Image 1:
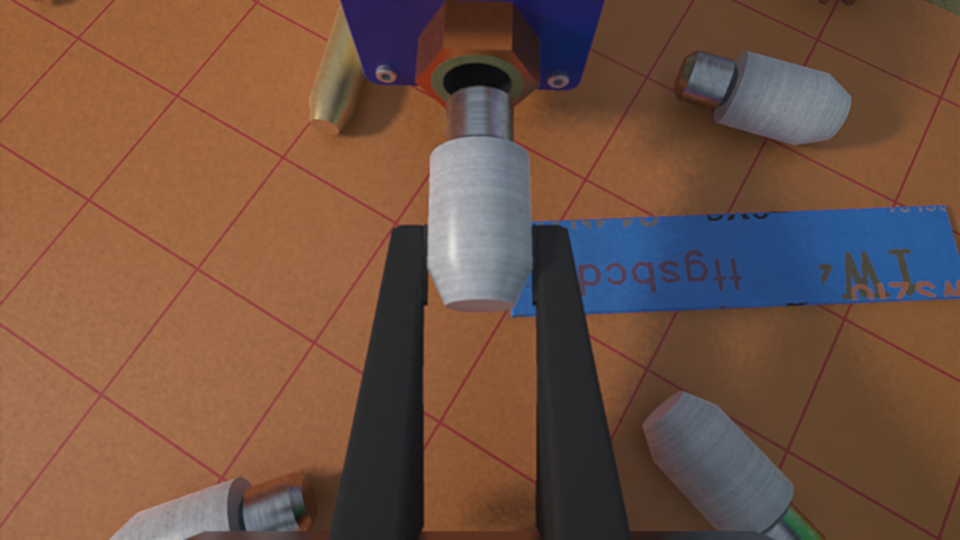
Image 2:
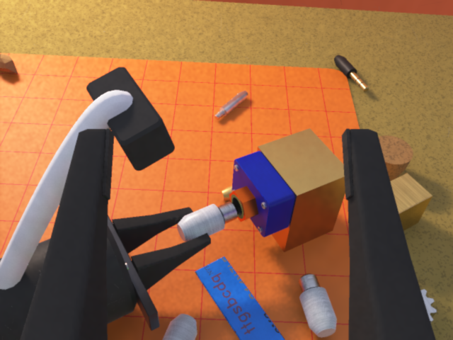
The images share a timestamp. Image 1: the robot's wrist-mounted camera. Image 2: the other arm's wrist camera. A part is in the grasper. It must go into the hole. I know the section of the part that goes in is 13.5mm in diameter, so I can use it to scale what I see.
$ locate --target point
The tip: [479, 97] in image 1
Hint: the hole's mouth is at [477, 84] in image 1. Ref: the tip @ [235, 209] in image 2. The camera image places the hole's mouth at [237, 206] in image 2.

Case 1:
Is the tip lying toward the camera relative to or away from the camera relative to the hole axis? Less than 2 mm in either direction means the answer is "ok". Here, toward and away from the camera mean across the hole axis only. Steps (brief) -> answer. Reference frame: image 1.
Image 1: tip at [479, 97], hole at [477, 84]
Image 2: tip at [235, 209], hole at [237, 206]
Let g be the gap along the axis, d the offset away from image 1's camera, and s the offset to the right in image 1
s ≈ 0.6 mm
In image 1 it looks 2.4 mm out along the axis: 0.83 g + 0.56 d = 2.4
In image 2 it looks 1.2 mm across the axis (down is positive): 0.54 d + 0.84 s = 1.2
Solving: g = 2.0 mm, d = 1.3 mm
Answer: ok
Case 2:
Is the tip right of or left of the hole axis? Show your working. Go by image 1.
Tip at [479, 97], hole at [477, 84]
Gap along the axis ≈ 2.1 mm
Pushed straight in, it lands at [480, 88]
Its miss has a component of 3.1 px right
Scale that way ≈ 4.98 px/mm
Offset = 3.1 / 4.98 = 0.6 mm
Answer: right
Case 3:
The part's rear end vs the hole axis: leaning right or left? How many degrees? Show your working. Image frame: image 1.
Tip at [479, 97]
30 mm back along its center line: [479, 239]
If it were straight, that would be at [474, 238]
The difference has a component of 5.8 px right
At about 5.35 px/mm, that's 5.8 / 5.35 = 1.1 mm
Its rear end leans asin(1.1 / 30) = 2° that way, so its tip points left
Answer: right, 2°
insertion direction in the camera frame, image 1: [0.04, -0.96, 0.27]
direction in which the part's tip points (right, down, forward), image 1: [0.00, -0.97, 0.26]
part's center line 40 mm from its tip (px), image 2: [184, 231]
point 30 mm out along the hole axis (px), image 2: [199, 221]
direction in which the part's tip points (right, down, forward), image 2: [0.86, -0.35, 0.36]
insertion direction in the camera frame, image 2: [0.88, -0.32, 0.35]
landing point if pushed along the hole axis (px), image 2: [237, 208]
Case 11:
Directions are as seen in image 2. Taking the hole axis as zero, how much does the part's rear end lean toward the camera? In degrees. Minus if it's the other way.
1
